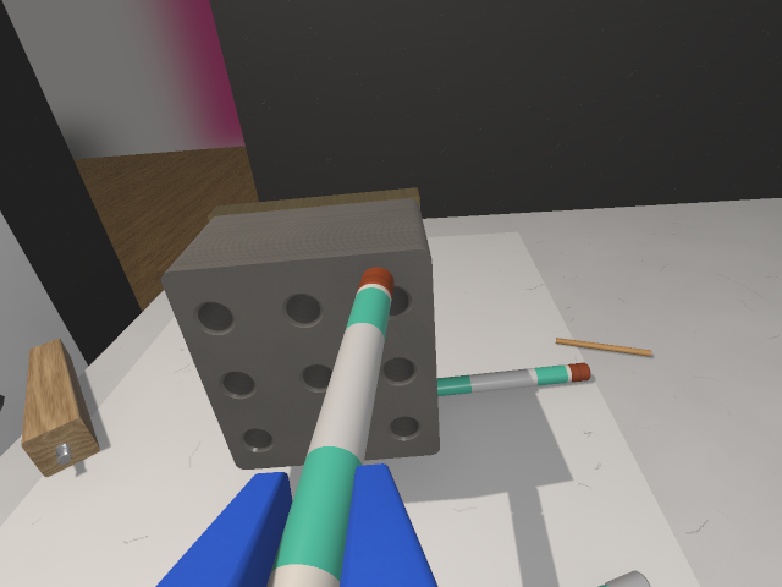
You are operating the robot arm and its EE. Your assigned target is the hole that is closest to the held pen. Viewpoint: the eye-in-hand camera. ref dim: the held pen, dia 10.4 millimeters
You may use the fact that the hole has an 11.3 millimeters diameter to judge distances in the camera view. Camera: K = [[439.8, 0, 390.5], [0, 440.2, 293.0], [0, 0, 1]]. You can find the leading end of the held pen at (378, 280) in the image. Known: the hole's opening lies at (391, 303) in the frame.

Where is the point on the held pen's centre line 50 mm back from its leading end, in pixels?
(351, 391)
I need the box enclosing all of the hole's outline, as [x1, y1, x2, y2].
[374, 288, 409, 317]
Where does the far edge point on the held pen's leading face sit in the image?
(378, 291)
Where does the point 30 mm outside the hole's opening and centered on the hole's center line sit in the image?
(395, 362)
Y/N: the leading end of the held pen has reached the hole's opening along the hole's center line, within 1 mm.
yes
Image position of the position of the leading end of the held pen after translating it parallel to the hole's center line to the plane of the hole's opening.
(378, 279)
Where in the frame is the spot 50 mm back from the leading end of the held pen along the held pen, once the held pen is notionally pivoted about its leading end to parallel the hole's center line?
(378, 392)
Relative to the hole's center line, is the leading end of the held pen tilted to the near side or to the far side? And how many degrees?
0°
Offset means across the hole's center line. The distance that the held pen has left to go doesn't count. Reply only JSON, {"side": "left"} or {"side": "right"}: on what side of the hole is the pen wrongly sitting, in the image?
{"side": "left"}
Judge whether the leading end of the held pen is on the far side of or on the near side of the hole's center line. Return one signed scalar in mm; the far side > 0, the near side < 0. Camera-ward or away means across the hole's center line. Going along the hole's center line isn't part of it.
-9
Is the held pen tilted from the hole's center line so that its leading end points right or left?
right
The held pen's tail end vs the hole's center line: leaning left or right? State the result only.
left
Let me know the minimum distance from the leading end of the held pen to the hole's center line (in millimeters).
10 mm
